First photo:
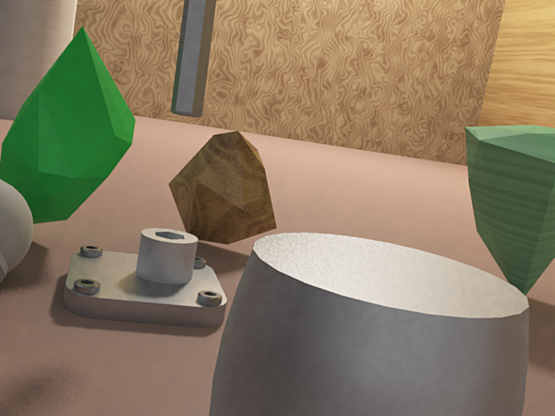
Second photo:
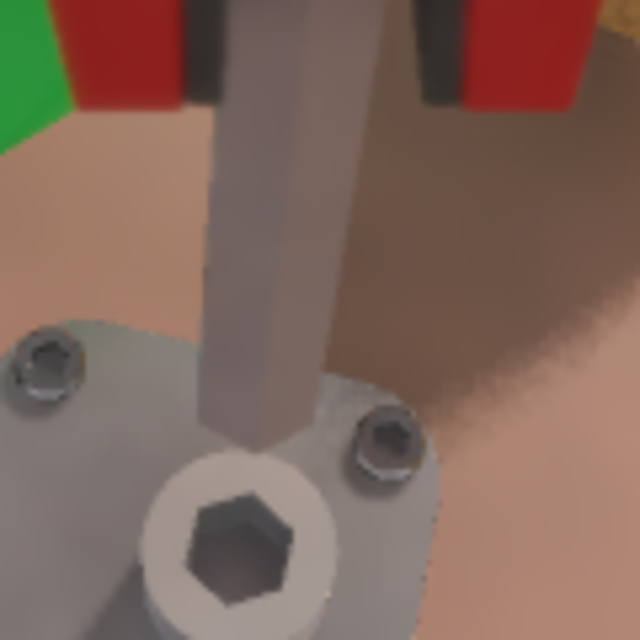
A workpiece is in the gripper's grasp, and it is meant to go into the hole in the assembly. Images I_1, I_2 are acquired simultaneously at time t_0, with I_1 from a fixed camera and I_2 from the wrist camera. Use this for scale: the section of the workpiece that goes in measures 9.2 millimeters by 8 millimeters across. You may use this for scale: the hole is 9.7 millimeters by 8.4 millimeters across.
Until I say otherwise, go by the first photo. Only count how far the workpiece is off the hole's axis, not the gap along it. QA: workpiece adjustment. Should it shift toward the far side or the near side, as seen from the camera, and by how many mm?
Near side, 2.9 mm
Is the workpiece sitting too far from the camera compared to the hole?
Yes
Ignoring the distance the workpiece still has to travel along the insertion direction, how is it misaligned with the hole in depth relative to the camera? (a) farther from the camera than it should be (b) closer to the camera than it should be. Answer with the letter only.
a
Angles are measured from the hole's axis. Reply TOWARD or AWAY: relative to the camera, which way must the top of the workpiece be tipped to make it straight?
TOWARD
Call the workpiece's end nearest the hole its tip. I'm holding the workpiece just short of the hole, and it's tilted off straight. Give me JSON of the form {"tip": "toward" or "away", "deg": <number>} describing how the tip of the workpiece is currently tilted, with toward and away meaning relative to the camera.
{"tip": "toward", "deg": 8.2}
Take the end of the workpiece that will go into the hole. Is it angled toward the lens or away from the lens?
Toward the lens
